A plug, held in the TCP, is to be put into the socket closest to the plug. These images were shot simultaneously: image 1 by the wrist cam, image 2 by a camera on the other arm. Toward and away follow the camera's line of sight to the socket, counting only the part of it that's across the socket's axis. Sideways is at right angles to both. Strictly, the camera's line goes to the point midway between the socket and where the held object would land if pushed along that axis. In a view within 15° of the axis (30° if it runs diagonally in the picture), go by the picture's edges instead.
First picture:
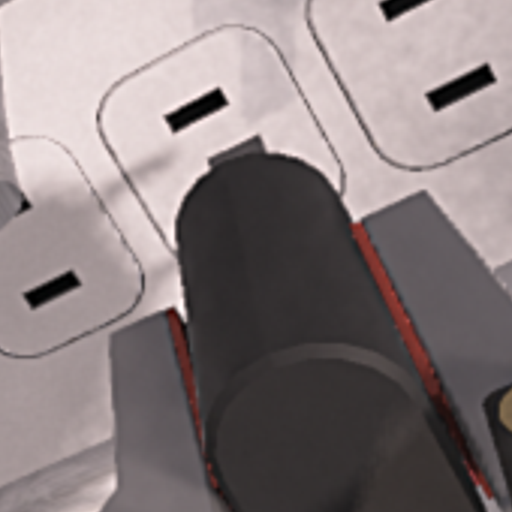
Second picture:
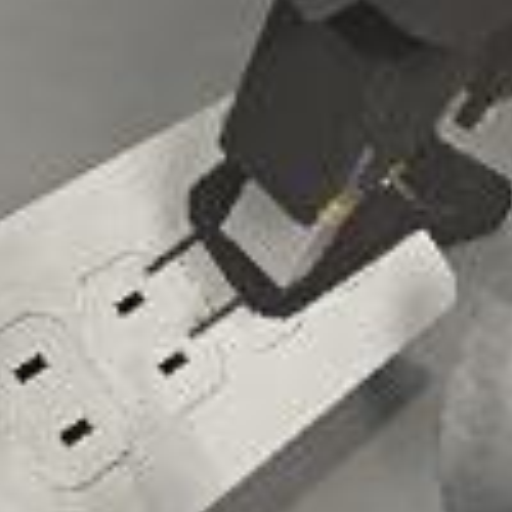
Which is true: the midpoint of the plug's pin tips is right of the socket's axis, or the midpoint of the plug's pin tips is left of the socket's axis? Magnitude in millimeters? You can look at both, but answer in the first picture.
3 mm right

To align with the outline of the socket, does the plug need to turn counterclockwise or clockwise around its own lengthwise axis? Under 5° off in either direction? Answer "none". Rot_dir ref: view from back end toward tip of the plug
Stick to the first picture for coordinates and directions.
none

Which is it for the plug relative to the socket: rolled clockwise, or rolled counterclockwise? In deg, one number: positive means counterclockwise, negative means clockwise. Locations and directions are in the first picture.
-1

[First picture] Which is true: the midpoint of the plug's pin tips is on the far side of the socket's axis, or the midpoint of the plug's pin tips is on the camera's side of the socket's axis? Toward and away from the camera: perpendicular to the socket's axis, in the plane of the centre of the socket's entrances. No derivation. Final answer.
Far side

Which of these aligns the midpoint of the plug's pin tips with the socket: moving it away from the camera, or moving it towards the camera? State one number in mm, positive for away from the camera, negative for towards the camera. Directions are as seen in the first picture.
-1

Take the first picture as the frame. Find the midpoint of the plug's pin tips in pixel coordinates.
[261, 195]

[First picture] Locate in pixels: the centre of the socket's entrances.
[220, 153]

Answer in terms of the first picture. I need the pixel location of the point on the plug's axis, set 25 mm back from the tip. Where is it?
[291, 298]

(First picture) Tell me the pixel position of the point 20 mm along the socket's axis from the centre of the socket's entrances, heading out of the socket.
[238, 220]

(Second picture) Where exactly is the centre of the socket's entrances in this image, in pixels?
[152, 333]

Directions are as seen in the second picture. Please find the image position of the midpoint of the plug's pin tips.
[177, 299]

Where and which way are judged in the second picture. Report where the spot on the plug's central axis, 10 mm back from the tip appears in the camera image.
[212, 272]

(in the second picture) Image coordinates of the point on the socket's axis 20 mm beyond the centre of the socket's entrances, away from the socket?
[219, 282]

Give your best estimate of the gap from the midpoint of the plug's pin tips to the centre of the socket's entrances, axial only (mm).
12

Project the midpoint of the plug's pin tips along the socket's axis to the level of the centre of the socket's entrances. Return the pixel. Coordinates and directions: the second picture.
[136, 330]

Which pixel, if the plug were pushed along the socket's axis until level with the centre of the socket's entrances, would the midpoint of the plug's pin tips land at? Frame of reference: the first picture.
[248, 155]
